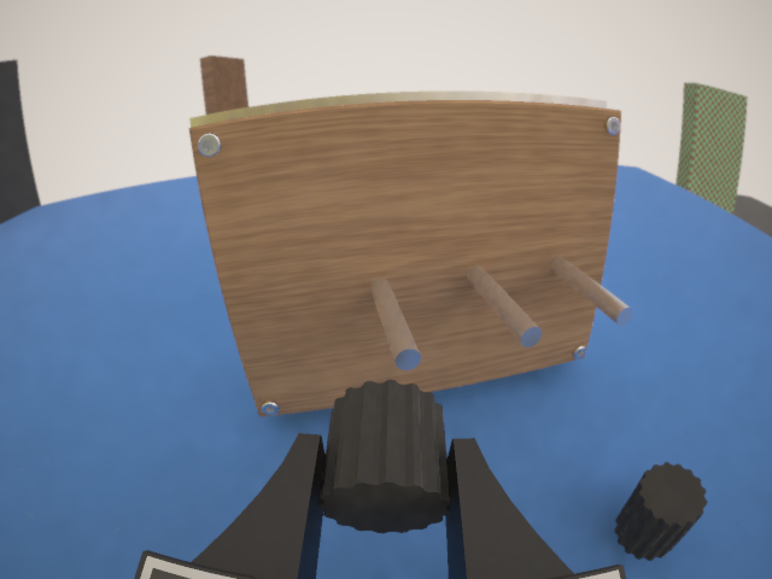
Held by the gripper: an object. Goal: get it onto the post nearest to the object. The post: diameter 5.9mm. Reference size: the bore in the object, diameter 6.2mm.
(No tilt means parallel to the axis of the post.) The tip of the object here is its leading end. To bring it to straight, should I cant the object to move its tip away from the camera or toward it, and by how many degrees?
Tip away from the camera, 5.1°
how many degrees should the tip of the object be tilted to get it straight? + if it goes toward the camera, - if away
-5.1°
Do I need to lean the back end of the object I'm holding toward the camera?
Yes.
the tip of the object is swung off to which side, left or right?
right
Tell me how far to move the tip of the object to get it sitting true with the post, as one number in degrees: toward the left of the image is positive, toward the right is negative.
13.4°
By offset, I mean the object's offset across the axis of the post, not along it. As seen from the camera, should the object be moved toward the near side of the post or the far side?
near
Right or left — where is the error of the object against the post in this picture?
Left
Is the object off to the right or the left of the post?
It's off to the left.
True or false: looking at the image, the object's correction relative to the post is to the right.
True
